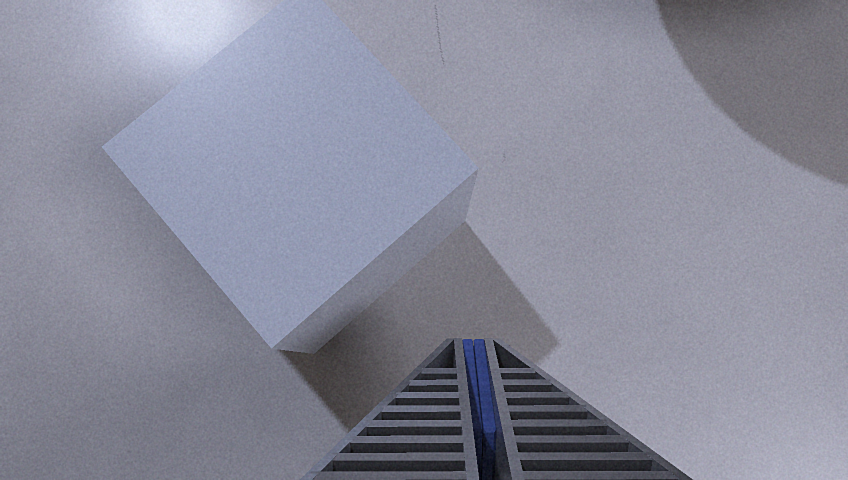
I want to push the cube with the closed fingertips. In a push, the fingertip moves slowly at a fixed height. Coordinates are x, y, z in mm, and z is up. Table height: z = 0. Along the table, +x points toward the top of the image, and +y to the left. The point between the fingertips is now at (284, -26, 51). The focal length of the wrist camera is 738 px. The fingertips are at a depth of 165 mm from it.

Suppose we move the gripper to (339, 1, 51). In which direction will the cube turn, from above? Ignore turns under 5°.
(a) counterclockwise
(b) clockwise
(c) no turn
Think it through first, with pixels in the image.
The push goes from (472, 366) to (356, 133).
In the image, it goes mostly up.
The center of mass is at (310, 189). Projected to the push's height, it's at (296, 168).
The push's line passes right of the center of mass.
Pushing up, right of the center of mass, turns it counterclockwise.
Answer: a
